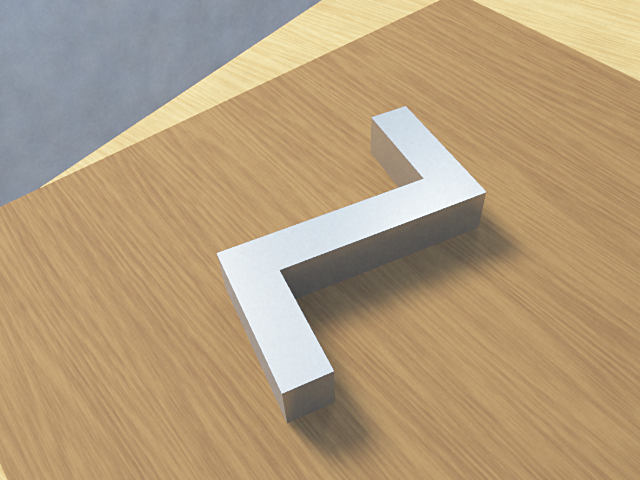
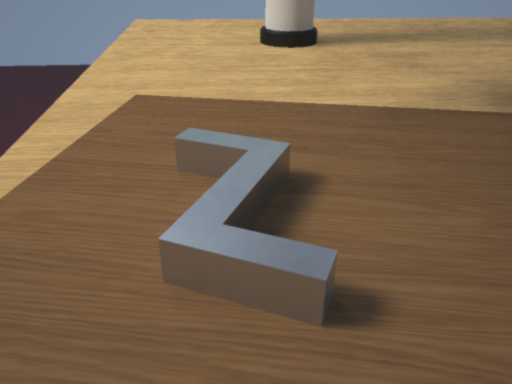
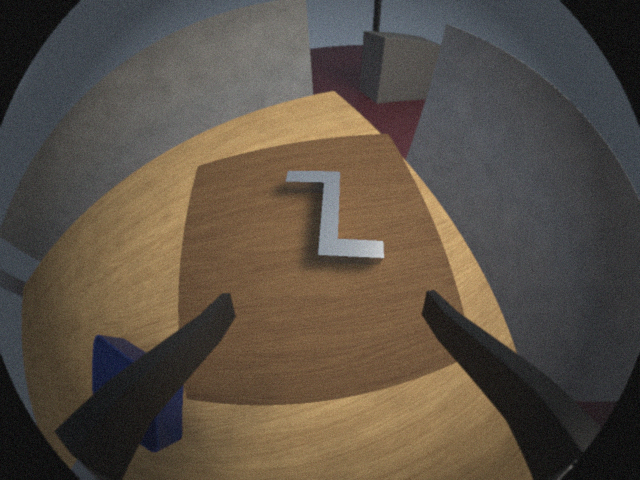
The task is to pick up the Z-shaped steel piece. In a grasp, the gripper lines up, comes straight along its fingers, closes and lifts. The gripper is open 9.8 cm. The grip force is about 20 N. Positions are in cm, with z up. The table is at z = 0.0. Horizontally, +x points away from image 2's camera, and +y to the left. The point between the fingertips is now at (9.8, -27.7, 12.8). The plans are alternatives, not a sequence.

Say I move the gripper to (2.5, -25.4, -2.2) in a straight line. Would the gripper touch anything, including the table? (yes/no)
yes

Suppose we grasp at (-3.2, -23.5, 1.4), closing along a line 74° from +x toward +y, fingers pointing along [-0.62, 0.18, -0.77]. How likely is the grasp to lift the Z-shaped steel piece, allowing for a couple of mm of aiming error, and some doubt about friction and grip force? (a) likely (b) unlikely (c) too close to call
a

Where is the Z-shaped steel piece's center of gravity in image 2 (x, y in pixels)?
(237, 200)

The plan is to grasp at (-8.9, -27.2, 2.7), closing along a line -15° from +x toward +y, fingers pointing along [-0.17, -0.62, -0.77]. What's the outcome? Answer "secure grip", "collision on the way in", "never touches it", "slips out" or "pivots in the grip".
slips out

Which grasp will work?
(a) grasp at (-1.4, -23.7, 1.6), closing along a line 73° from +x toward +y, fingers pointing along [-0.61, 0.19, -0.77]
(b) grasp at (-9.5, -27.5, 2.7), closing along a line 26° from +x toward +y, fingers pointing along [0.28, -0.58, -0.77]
(a)

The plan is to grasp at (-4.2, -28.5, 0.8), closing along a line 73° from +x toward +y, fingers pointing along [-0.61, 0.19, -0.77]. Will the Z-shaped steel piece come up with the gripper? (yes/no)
no
